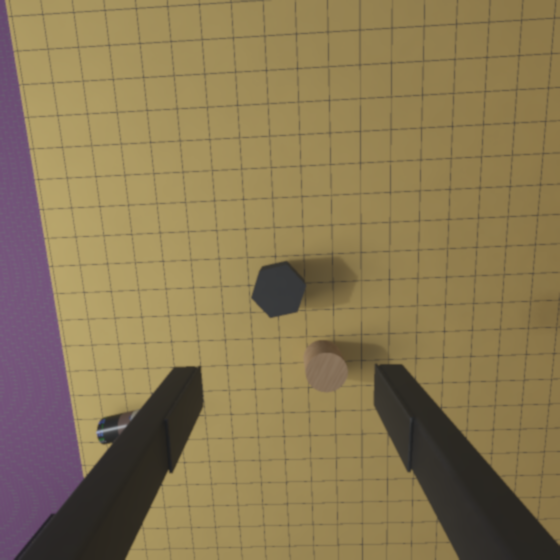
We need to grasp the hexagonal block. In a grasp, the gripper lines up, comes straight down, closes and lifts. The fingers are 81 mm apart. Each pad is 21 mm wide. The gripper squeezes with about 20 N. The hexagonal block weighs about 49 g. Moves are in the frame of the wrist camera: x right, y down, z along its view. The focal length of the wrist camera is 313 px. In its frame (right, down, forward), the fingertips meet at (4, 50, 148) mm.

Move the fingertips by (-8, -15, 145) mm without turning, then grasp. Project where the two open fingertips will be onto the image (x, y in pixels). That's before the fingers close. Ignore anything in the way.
(232, 318) and (319, 316)

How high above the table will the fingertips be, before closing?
11 mm

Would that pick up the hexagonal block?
No.

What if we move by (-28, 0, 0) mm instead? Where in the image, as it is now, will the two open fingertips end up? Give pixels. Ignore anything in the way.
(142, 385) and (313, 384)

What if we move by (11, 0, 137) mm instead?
(251, 335) and (340, 333)
